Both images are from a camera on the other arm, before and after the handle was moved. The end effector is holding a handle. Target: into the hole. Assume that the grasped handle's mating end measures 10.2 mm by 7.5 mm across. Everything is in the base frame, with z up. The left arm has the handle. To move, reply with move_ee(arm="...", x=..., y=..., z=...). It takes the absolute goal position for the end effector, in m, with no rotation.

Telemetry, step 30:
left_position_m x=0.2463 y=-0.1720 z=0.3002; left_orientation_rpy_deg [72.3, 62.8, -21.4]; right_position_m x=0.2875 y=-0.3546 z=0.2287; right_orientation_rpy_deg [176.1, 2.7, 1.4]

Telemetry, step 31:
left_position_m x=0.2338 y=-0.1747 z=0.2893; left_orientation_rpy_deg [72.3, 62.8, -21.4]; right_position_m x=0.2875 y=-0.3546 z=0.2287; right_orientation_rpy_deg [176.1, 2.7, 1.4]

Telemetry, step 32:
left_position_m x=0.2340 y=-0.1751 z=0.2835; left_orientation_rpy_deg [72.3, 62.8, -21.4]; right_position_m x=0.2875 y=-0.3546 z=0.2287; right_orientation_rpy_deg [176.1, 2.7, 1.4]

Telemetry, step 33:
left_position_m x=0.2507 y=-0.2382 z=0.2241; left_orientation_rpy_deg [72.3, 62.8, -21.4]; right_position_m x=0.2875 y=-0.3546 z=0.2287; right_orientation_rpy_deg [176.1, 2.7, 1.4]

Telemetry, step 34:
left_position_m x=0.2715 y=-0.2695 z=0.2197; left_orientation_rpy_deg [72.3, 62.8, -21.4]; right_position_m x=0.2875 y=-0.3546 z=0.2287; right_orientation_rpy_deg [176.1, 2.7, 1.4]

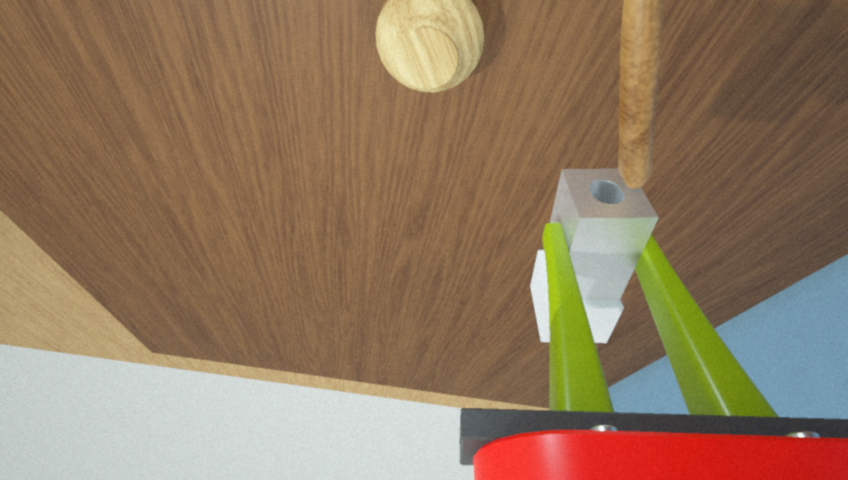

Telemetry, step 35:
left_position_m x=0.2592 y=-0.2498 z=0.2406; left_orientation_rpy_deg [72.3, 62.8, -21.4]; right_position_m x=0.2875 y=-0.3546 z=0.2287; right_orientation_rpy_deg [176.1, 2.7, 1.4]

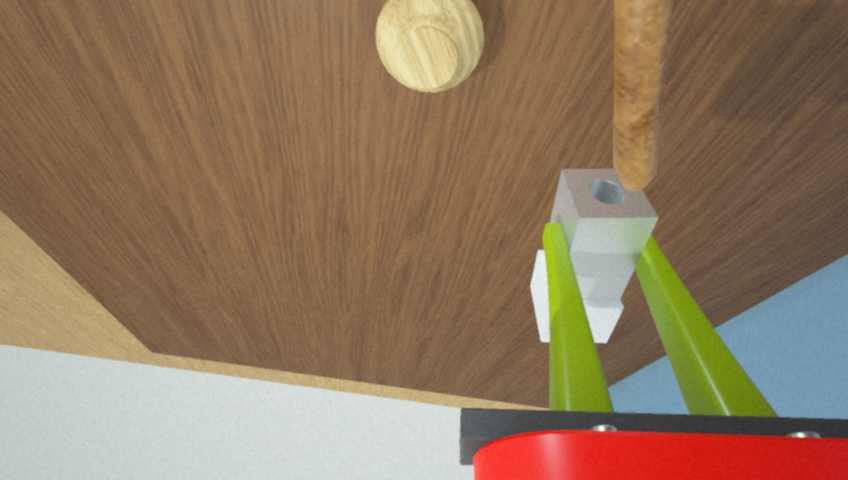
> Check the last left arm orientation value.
[72.3, 62.8, -21.4]
